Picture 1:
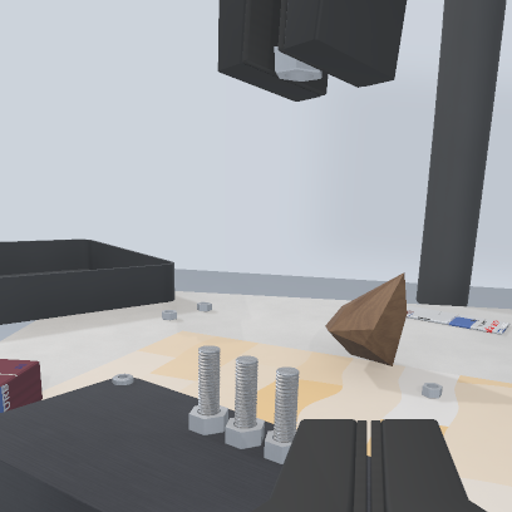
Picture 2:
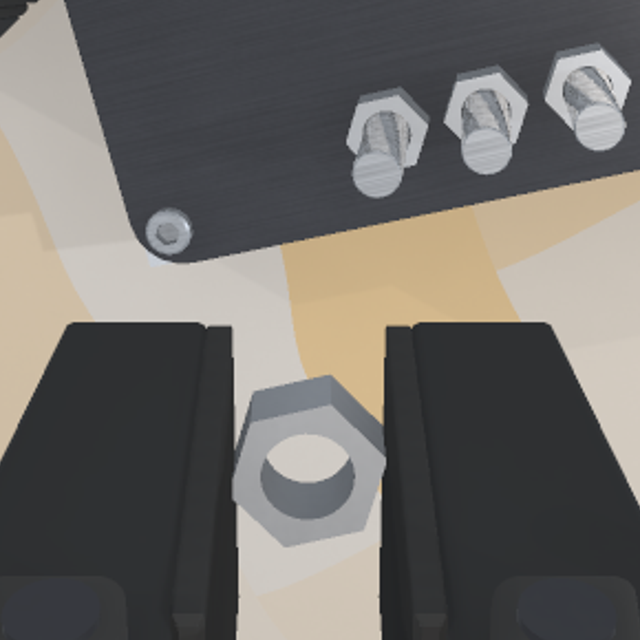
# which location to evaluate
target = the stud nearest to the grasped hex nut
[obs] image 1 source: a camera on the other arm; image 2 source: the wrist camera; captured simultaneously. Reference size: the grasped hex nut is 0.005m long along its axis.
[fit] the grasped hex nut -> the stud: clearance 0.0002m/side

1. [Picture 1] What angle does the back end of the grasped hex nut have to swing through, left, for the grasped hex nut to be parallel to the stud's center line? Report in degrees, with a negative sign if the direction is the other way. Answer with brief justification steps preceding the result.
Leading end at [299, 75]
10 mm back along its center line: [297, 26]
If it were straight, that would be at [301, 25]
The difference has a component of 3.6 px left
At about 4.73 px/mm, that's 3.6 / 4.73 = 0.8 mm
Its back end leans asin(0.8 / 10) = 5° that way, so its leading end points right
Answer: -5

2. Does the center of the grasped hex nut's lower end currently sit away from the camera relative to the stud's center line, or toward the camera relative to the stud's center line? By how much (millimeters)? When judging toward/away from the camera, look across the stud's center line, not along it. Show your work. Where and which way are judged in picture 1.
Picture 1: leading end at [299, 75], stud at [287, 370]
Picture 2: leading end at [307, 441], stud at [376, 175]
Let g be the gap along the axis, d the offset away from picture 1's camera, and s the offset to the right in picture 1
s ≈ -0.4 mm
In picture 1 it looks 64.3 mm out along the axis: 0.94 g + 0.34 d = 64.3
In picture 2 it looks -0.1 mm across the axis (right is positive): 0.89 d - 0.45 s = -0.1
Solving: g = 68.5 mm, d = -0.3 mm
Answer: toward, 0.3 mm

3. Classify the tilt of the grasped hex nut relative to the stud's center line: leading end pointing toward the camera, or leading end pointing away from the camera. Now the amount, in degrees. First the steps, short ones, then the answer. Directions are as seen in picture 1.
If it were straight, the grasped hex nut would be seen about 98° from end-on
It's seen about 103° from end-on
Its back end leans 103 - 98 = 5° away from the camera, so its leading end points toward the camera
Answer: toward, 5 degrees

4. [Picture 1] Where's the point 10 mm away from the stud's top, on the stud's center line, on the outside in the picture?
[289, 332]

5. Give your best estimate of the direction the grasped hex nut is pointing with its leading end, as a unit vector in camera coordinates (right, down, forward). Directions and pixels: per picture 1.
[0.00, 0.98, 0.20]

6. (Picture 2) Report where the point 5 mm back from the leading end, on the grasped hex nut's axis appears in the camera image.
[307, 476]

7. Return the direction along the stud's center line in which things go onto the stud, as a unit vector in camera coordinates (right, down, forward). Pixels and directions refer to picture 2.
[0.12, -0.24, 0.96]

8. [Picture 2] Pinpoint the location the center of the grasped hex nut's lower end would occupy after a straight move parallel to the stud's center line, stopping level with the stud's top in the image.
[376, 170]

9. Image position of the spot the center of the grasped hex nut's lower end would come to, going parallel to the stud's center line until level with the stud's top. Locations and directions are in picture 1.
[285, 370]
